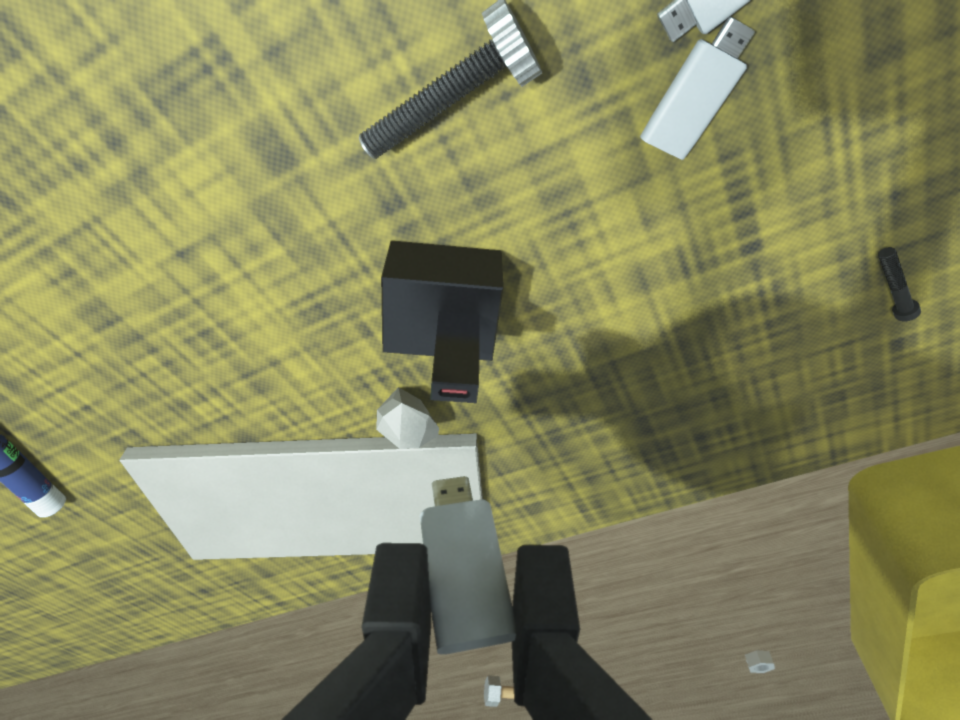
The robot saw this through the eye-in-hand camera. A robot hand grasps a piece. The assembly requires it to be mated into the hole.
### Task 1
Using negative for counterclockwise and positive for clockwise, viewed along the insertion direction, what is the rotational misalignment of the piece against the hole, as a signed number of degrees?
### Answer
-5°
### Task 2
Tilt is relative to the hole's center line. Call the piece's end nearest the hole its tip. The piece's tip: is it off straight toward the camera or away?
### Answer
Toward, by 5°.
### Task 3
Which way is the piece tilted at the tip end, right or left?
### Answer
Left
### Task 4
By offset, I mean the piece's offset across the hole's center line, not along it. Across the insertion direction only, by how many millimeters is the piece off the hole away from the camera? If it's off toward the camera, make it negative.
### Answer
-5 mm
